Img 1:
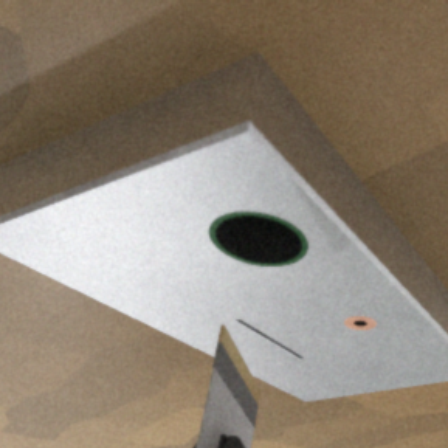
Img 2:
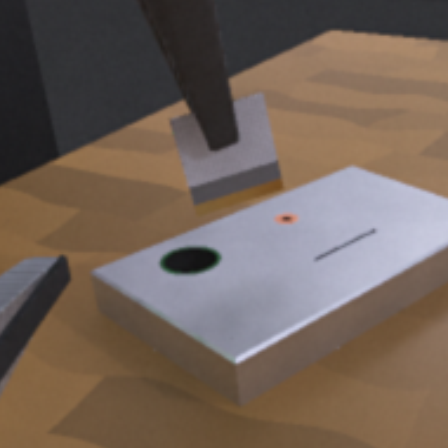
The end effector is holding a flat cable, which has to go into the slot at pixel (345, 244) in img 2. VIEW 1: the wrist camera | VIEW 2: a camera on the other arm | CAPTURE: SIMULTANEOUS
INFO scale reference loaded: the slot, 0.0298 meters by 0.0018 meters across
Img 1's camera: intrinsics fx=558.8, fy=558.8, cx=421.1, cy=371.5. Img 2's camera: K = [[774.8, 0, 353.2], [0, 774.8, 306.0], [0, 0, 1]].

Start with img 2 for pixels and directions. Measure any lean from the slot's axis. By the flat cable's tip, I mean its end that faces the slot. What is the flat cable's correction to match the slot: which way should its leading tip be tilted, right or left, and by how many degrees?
Left, 8 degrees
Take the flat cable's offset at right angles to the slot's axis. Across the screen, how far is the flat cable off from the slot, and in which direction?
33.2 mm to the left
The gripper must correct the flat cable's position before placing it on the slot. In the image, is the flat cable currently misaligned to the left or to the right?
To the left
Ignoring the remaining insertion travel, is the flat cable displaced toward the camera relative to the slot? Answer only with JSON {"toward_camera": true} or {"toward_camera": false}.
{"toward_camera": true}
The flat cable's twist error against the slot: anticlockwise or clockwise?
The twist error is clockwise.
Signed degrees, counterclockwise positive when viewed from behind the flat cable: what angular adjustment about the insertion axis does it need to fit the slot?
+23
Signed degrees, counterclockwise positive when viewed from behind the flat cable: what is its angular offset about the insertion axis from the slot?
-23
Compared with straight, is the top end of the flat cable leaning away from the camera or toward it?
Toward
